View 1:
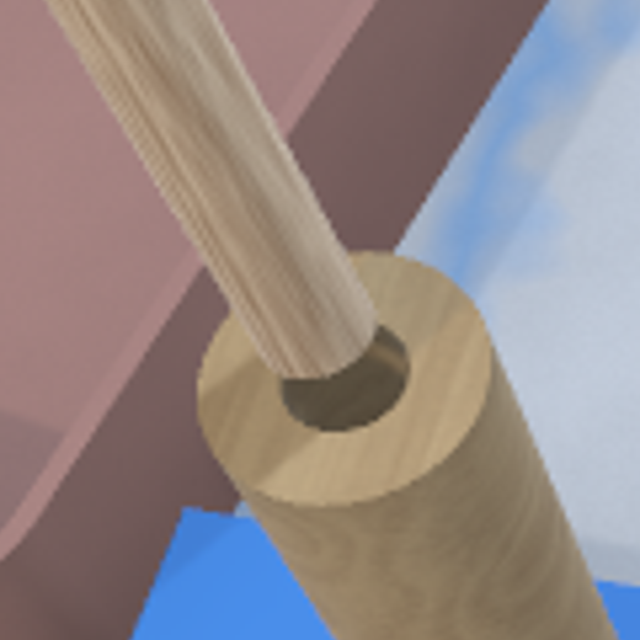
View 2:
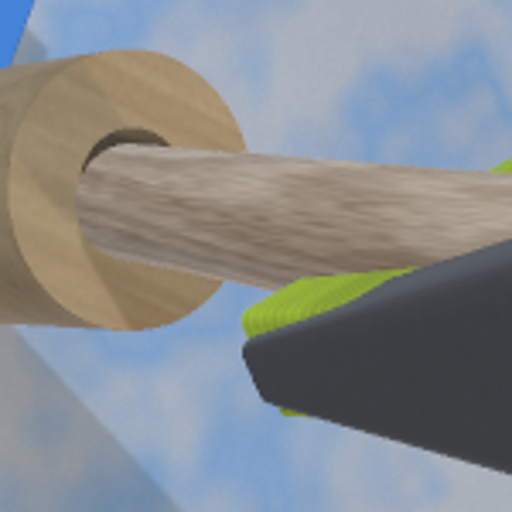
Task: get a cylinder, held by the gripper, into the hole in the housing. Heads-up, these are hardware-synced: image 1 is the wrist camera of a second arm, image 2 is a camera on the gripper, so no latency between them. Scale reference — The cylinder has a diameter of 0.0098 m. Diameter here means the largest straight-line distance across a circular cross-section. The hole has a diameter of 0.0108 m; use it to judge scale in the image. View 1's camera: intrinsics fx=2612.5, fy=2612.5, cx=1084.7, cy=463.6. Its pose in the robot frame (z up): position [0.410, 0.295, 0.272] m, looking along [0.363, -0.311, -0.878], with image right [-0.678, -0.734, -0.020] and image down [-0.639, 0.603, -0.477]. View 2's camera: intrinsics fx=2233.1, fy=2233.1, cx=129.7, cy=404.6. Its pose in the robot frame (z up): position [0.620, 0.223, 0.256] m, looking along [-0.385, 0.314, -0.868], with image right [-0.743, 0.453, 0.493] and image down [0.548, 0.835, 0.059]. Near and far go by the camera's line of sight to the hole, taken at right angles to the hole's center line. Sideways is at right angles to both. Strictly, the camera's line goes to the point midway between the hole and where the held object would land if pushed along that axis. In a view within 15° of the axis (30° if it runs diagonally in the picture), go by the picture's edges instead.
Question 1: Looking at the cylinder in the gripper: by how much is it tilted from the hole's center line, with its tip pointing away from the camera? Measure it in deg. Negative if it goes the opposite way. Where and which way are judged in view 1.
-9.1
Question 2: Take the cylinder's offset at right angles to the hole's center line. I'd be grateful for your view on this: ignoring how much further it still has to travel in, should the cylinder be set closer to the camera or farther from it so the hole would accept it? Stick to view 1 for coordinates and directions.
closer
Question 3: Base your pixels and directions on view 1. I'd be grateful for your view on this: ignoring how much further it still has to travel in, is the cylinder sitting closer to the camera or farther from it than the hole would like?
farther
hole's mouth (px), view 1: (344, 375)
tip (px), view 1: (318, 332)
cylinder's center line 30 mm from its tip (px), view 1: (171, 76)
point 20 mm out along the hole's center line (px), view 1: (273, 241)
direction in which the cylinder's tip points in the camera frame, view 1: [0.12, 0.58, 0.81]
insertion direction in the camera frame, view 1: [0.02, 0.48, 0.88]
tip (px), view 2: (129, 201)
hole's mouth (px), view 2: (133, 190)
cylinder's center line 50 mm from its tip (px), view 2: (412, 242)
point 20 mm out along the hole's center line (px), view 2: (259, 184)
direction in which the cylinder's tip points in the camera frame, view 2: [-0.36, -0.14, 0.92]
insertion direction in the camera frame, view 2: [-0.49, -0.06, 0.87]
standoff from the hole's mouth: 3.4 mm
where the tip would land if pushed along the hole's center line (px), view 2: (109, 202)
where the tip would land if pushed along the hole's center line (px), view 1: (329, 353)
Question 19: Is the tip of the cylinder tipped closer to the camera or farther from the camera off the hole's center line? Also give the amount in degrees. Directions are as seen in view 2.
farther, 8.4 degrees
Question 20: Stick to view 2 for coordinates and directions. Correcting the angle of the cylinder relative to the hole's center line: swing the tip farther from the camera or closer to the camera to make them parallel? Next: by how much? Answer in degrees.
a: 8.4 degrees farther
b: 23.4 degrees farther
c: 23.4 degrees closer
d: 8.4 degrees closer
d
